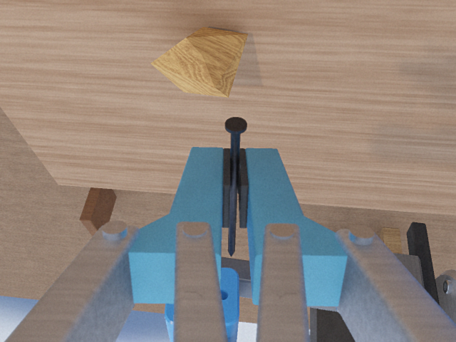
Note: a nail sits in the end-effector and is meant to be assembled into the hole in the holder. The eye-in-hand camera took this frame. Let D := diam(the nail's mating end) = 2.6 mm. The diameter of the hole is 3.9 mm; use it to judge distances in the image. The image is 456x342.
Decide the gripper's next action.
Shift the nail 3 mm left and 14 mm toward the camera. Then push it straight in.
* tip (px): [231, 256]
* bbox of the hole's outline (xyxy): [217, 289, 228, 300]
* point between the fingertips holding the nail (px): [233, 166]
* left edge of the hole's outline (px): [217, 294]
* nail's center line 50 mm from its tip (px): [234, 161]
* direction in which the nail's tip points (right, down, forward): [-0.01, 0.68, 0.73]
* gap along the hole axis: 3 mm
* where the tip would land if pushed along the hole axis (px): [230, 261]
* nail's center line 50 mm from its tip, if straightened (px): [235, 162]
